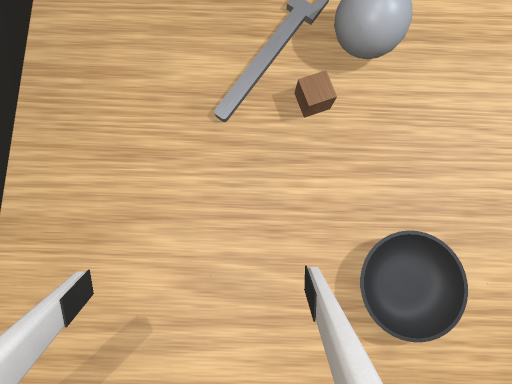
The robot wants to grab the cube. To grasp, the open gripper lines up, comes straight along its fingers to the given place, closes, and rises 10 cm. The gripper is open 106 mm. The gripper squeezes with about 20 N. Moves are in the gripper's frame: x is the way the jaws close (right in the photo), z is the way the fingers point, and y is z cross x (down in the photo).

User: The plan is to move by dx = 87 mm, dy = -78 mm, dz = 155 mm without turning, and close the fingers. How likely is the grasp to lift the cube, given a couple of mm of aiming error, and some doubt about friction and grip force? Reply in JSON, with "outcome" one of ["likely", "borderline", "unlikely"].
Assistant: {"outcome": "likely"}

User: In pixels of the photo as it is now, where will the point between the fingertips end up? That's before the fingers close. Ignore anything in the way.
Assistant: (316, 108)
